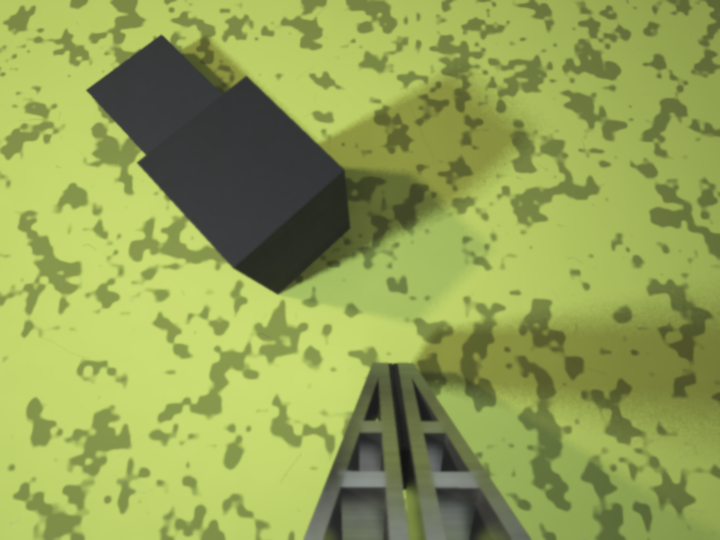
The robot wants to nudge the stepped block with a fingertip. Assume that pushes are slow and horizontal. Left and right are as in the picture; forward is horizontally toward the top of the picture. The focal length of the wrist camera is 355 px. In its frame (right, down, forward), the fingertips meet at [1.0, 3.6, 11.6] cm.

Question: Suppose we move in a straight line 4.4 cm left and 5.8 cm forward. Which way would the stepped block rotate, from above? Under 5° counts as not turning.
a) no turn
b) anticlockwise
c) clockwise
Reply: a

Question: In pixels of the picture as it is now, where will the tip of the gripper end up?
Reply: [268, 214]

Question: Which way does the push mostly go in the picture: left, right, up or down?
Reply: up

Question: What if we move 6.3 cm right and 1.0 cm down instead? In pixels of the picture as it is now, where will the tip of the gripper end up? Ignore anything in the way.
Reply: [568, 378]
